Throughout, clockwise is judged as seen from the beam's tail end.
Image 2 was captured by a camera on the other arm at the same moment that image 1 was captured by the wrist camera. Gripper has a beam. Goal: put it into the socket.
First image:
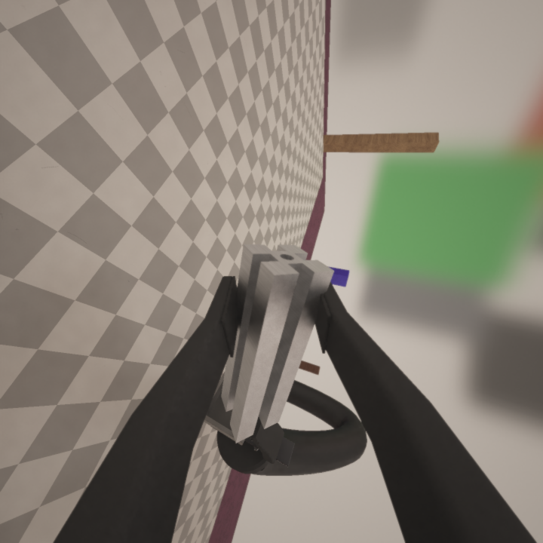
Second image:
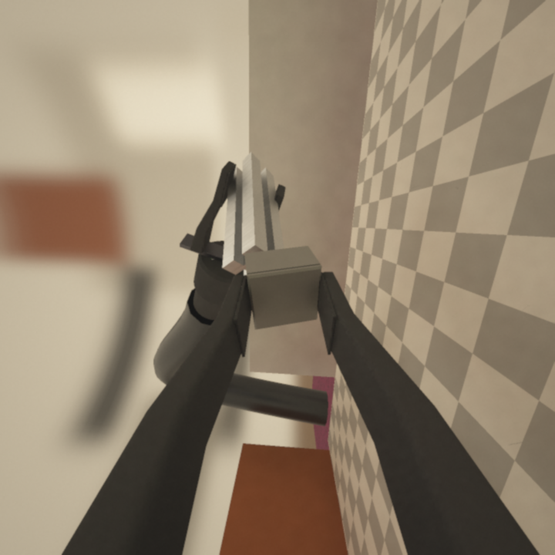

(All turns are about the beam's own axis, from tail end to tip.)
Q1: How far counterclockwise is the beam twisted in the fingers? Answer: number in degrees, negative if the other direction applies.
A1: 28
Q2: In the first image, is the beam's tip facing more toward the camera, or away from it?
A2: away
